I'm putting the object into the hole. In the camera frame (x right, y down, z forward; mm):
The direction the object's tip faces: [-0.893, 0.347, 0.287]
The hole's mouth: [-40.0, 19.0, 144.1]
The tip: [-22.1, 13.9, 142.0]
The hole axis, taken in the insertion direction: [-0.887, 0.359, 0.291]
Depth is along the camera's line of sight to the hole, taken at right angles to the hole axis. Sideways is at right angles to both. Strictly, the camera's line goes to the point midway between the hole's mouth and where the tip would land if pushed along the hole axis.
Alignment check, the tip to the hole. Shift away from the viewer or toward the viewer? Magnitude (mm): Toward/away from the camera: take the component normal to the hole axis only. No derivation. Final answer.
3 mm toward
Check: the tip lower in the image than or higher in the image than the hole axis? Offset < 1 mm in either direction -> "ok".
lower
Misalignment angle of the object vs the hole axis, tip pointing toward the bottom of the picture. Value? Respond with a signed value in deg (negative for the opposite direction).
-1
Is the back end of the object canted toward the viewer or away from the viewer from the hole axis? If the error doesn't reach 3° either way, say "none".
none
